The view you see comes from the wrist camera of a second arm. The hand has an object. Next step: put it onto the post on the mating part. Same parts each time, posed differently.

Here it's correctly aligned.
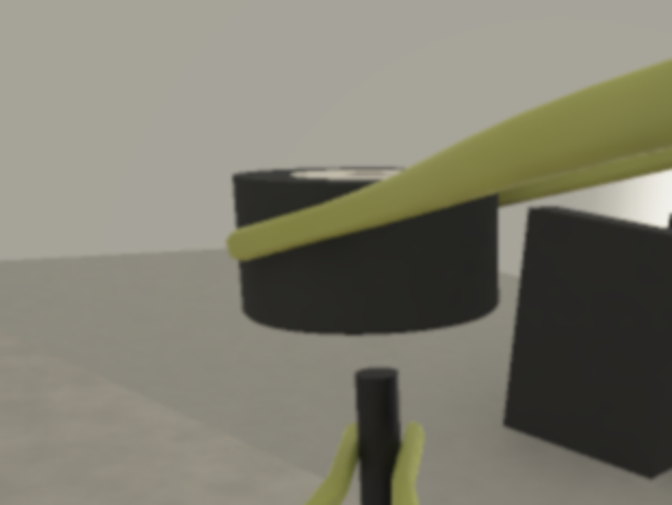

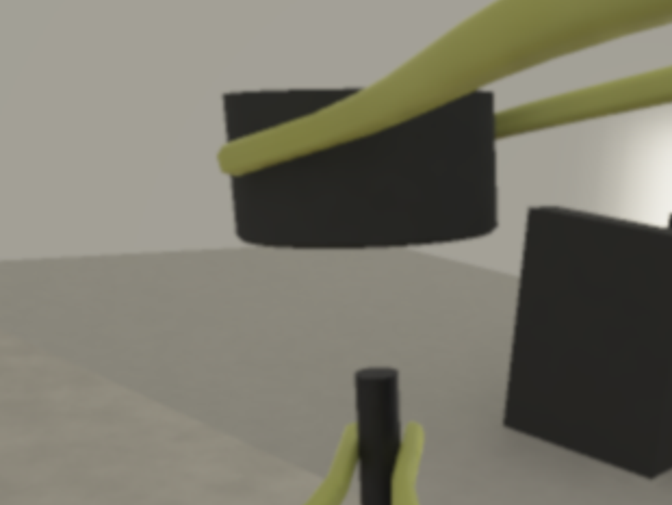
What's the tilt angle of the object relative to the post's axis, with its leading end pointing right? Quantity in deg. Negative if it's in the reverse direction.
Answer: 1
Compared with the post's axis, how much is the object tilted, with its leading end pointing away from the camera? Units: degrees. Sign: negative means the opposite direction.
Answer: -1
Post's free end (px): (376, 372)
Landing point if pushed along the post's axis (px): (376, 372)
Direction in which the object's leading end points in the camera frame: [0.01, 0.97, 0.24]
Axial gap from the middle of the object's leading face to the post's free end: 23 mm

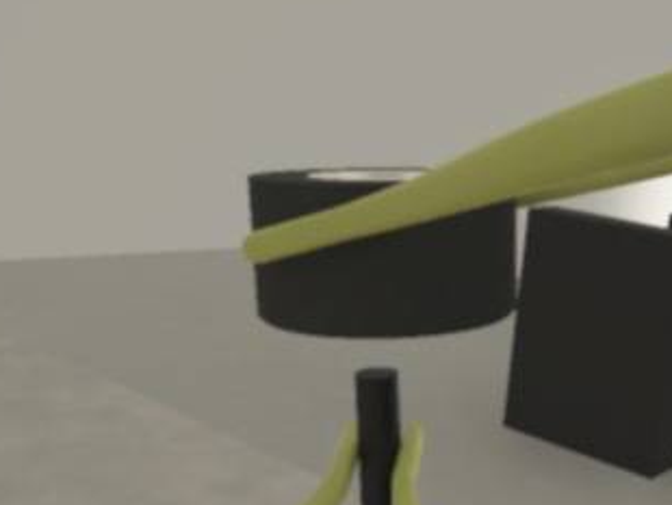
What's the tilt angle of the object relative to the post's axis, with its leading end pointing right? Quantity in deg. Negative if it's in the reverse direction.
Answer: 0
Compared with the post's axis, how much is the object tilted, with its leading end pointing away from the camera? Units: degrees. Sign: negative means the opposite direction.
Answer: 0
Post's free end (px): (376, 372)
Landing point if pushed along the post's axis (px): (392, 376)
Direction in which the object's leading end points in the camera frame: [-0.01, 0.97, 0.25]
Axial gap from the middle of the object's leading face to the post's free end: 11 mm

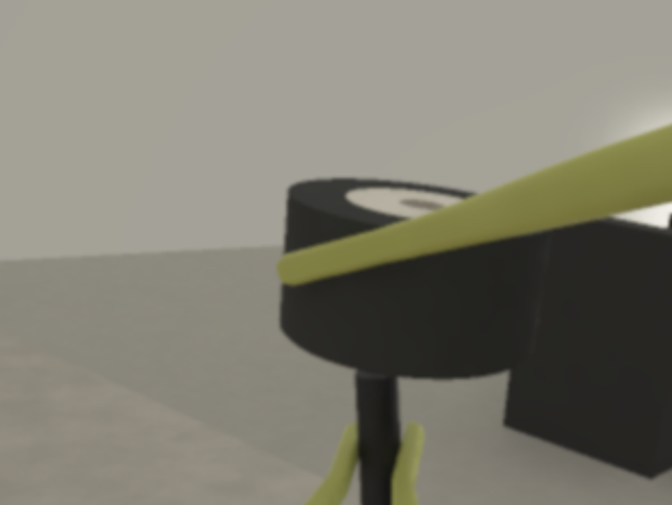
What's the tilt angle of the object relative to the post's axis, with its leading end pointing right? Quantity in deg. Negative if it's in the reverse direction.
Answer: -7
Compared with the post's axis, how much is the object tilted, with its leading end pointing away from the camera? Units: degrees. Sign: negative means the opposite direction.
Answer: 5
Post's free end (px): (376, 372)
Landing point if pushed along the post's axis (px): (410, 375)
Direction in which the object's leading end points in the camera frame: [-0.15, 0.94, 0.31]
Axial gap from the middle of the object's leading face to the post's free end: 7 mm

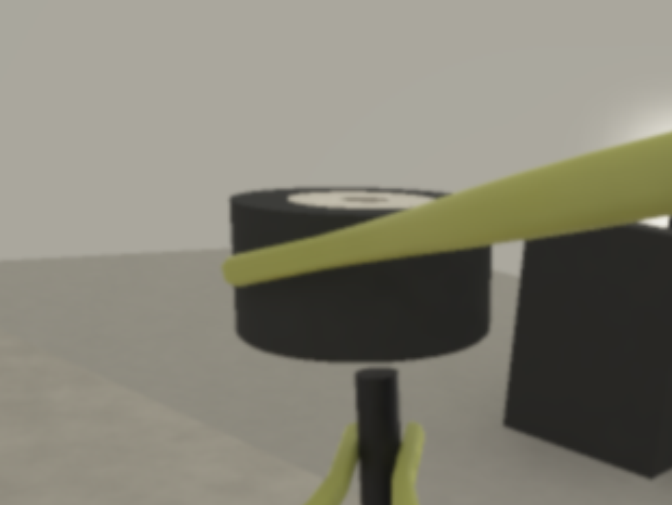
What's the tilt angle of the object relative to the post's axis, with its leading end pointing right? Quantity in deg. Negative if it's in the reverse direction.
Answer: -2
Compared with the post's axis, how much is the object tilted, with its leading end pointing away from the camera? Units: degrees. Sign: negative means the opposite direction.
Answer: 1
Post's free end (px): (376, 372)
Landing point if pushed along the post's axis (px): (368, 371)
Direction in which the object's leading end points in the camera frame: [-0.04, 0.96, 0.26]
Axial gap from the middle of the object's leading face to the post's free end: 7 mm

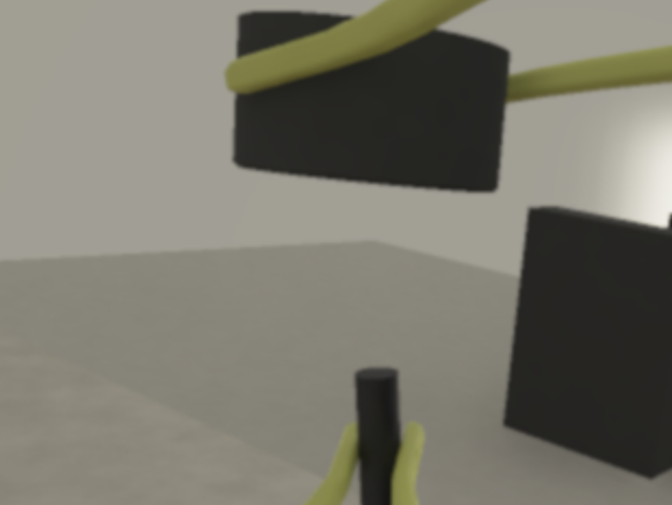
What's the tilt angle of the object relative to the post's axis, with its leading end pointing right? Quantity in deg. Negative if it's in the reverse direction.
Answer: -6
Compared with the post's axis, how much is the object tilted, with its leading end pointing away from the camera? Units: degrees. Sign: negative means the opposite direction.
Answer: -2
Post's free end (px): (376, 372)
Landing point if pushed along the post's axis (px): (376, 372)
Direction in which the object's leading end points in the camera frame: [-0.10, 0.98, 0.19]
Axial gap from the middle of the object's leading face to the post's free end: 32 mm

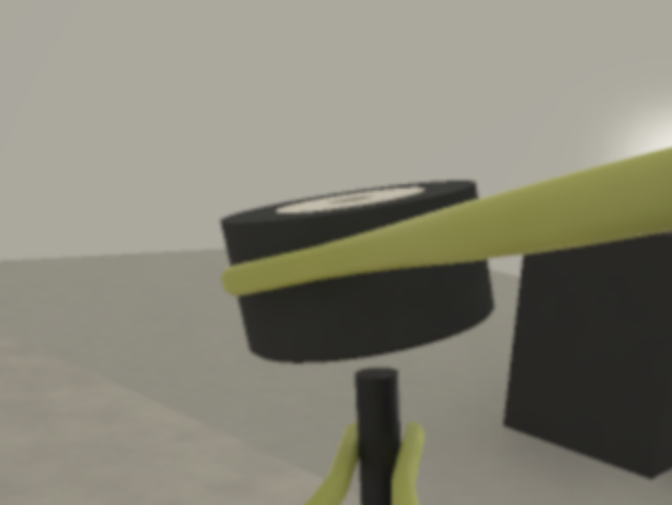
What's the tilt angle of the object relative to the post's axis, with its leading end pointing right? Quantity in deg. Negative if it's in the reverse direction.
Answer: 8
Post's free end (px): (376, 372)
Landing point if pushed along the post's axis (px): (376, 367)
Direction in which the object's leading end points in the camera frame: [0.13, 0.96, 0.27]
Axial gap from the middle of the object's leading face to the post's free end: 7 mm

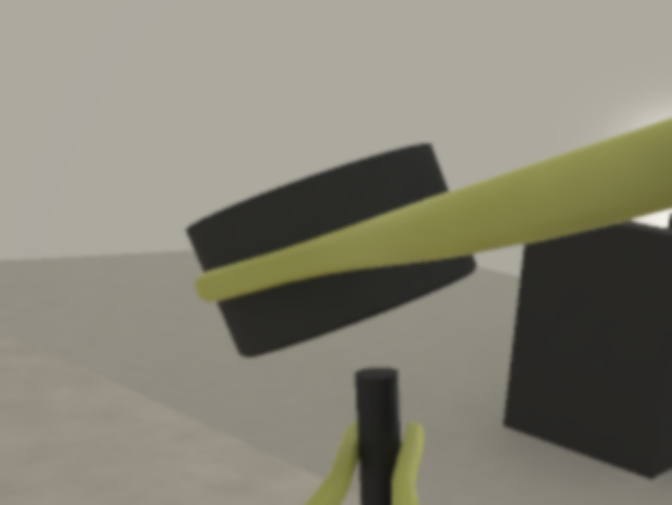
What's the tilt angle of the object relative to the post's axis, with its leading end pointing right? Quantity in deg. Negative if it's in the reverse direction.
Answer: 19
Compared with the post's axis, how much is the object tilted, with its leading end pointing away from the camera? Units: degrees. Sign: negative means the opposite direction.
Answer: -8
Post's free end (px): (376, 372)
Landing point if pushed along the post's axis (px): (365, 371)
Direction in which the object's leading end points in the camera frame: [0.34, 0.92, 0.17]
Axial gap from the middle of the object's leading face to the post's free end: 10 mm
